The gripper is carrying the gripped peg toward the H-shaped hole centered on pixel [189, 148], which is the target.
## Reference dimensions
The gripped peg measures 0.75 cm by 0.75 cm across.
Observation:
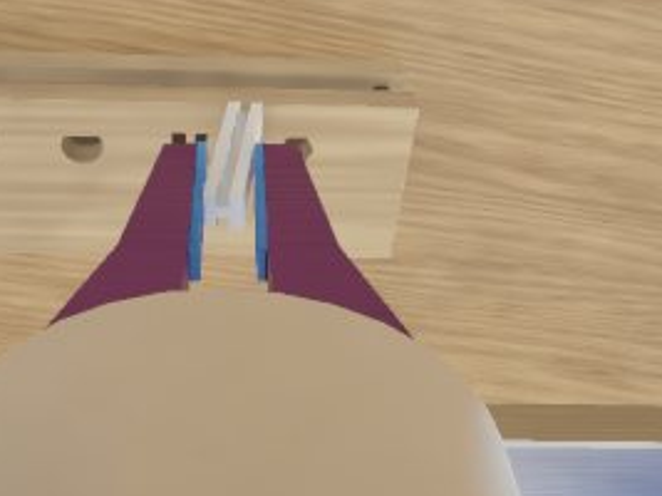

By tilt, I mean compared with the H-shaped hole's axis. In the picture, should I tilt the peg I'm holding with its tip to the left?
Yes

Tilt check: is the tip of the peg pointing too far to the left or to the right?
right

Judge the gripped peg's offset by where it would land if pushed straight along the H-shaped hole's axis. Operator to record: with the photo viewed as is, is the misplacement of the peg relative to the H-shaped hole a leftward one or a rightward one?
Rightward

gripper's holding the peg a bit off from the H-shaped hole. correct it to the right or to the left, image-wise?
to the left

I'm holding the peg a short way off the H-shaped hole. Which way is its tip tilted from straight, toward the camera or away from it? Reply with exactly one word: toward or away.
away

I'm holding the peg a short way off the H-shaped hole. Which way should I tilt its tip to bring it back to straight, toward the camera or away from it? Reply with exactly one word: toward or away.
toward

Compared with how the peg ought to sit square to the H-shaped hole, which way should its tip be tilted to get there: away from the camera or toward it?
Toward it

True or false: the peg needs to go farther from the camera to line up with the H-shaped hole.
True

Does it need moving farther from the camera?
Yes.
